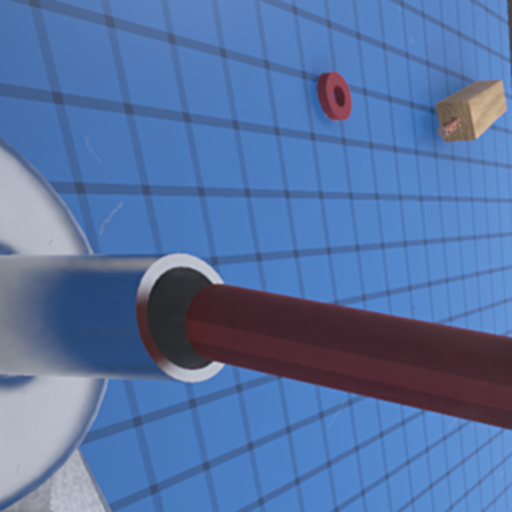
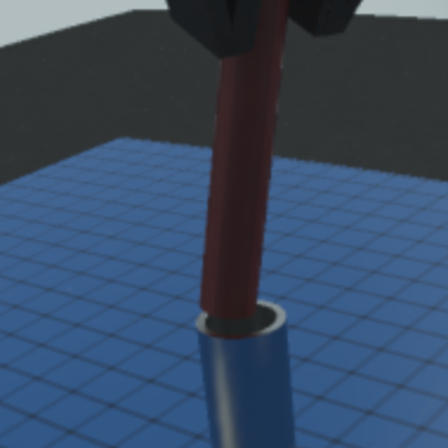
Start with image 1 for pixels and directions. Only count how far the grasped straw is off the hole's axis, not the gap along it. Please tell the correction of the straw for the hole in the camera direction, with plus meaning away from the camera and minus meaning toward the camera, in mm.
-3.7 mm
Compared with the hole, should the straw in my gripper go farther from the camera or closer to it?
It should go closer to the camera.
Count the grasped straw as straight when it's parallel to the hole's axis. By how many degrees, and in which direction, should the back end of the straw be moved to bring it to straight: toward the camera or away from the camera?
7°, away from the camera
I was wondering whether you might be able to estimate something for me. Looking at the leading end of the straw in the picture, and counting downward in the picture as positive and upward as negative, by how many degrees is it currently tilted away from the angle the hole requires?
-8°
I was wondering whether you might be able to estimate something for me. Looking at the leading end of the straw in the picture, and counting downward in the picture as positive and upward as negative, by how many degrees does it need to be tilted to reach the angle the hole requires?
+8°
